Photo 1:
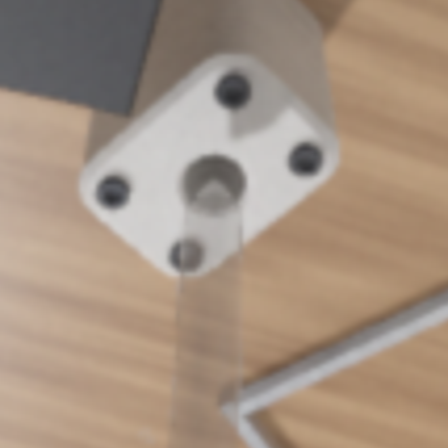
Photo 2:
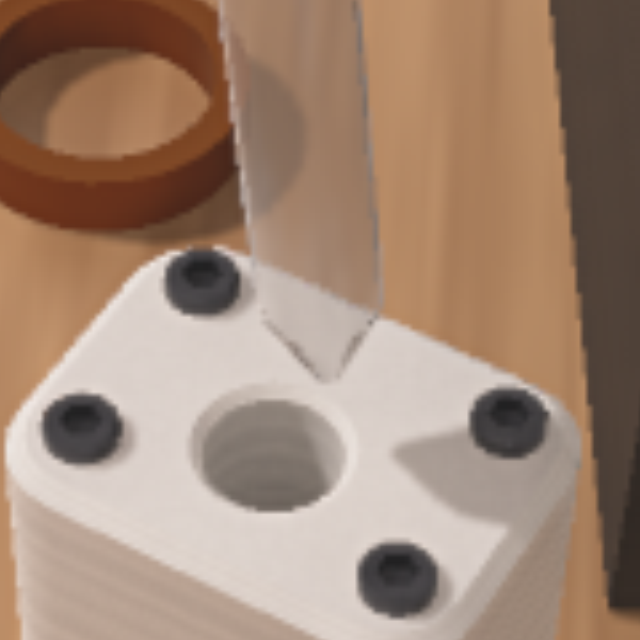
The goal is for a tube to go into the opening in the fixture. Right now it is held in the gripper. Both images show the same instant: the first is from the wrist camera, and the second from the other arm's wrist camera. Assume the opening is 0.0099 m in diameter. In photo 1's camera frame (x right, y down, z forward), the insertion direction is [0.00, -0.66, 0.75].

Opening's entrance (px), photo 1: (214, 185)
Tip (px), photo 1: (214, 186)
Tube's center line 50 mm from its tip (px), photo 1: (204, 432)
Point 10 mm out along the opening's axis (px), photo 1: (214, 219)
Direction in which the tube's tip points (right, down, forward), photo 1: [0.02, -0.72, 0.69]
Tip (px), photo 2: (327, 371)
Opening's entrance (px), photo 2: (274, 447)
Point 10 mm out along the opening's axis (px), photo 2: (275, 351)
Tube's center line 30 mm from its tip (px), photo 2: (294, 43)
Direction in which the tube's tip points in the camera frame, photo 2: [0.03, 0.60, 0.80]
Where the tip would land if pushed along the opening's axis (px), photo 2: (325, 435)
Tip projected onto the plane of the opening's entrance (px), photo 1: (214, 163)

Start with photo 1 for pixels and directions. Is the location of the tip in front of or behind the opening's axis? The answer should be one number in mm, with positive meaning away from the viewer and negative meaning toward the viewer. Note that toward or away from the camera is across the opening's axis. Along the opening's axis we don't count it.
-4

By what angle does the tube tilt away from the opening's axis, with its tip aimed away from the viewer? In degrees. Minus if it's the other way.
-5

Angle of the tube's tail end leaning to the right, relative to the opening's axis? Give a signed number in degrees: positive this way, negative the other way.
-1

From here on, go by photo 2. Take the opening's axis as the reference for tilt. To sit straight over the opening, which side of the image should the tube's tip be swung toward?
Left

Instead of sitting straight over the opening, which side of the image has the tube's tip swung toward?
Right

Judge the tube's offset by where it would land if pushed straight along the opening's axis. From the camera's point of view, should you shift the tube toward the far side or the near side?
The near side

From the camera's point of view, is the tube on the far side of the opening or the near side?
The far side
